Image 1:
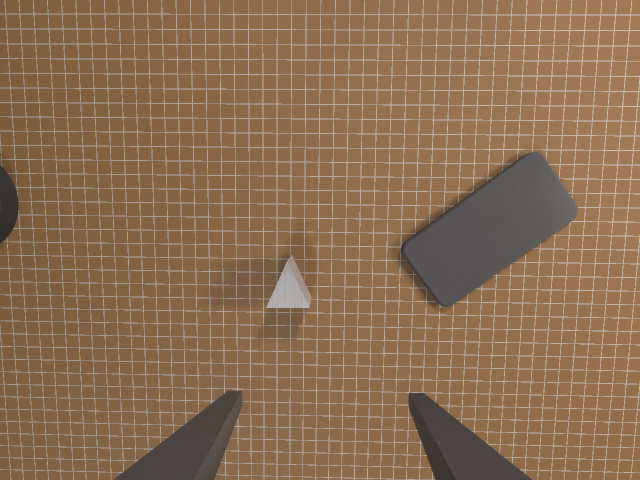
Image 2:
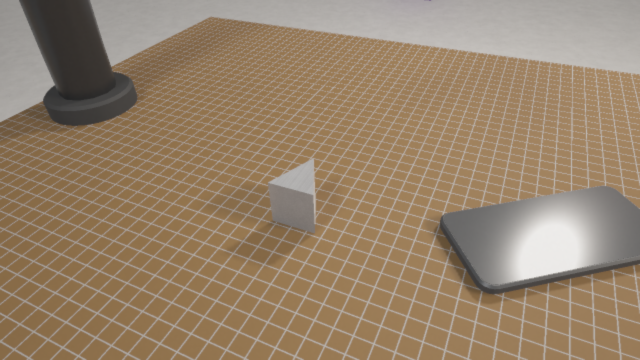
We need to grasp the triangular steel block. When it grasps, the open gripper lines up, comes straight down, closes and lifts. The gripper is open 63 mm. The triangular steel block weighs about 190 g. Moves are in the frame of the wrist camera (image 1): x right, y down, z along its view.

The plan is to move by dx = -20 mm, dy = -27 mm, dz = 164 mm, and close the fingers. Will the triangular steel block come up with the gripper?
Yes

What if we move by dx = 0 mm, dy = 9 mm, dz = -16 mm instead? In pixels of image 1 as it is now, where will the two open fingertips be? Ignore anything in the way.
(231, 445) and (421, 448)

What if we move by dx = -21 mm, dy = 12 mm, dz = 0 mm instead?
(187, 428) and (353, 430)
